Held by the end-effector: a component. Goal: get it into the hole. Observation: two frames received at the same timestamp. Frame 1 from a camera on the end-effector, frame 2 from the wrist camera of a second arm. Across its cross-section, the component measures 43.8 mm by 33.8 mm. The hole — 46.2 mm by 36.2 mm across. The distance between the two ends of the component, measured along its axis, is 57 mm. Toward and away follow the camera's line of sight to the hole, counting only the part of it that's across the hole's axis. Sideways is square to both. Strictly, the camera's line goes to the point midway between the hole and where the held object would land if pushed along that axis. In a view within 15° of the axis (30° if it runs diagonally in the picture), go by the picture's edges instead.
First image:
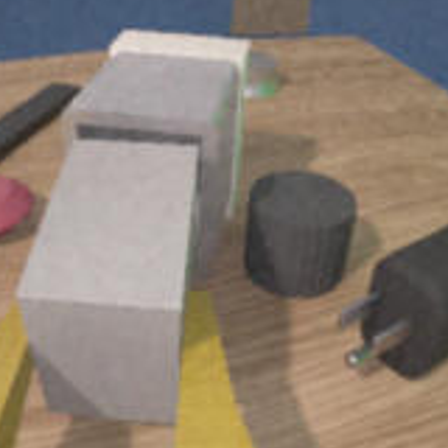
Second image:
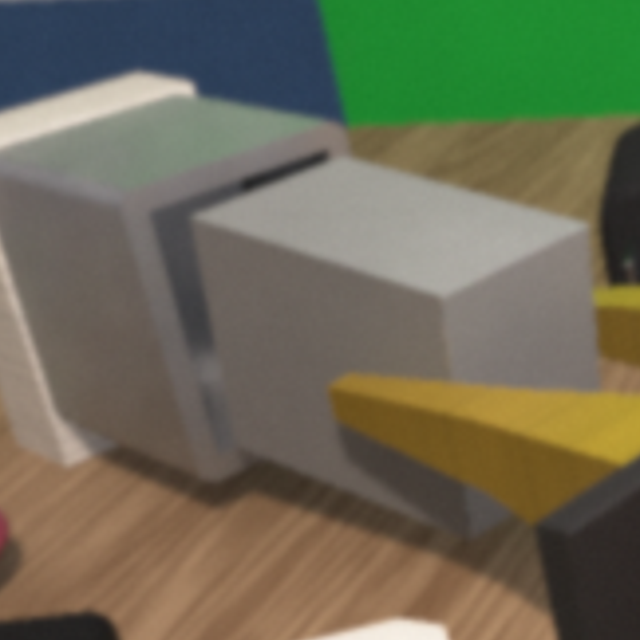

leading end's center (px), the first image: (137, 205)
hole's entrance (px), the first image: (138, 200)
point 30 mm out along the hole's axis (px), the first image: (110, 261)
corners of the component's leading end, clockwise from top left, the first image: (74, 138), (198, 145), (193, 264), (86, 256)
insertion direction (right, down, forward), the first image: [0.09, -0.55, 0.83]
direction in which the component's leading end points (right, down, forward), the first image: [-0.01, -0.65, 0.76]
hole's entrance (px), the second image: (273, 301)
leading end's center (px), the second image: (288, 299)
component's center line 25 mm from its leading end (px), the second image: (388, 333)
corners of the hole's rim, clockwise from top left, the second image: (148, 211), (327, 149), (381, 380), (218, 455)
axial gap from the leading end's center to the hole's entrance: 4.3 mm
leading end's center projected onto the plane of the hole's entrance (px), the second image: (274, 295)
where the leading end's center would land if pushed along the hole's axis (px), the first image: (140, 198)

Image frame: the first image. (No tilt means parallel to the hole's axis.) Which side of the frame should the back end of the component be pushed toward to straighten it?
Left

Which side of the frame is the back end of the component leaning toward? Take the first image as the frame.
Right

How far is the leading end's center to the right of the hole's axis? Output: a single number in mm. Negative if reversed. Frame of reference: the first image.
0.2

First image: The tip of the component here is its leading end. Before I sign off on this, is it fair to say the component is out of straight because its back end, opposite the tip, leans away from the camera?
Yes

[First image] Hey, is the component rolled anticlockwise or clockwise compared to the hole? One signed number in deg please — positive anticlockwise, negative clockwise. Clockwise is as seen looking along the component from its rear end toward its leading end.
-1

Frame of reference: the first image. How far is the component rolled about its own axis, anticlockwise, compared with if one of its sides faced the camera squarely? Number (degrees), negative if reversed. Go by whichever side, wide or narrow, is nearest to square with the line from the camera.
11

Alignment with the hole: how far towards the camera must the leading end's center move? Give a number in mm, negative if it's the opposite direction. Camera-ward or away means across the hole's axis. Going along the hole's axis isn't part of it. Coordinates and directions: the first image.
-1.1
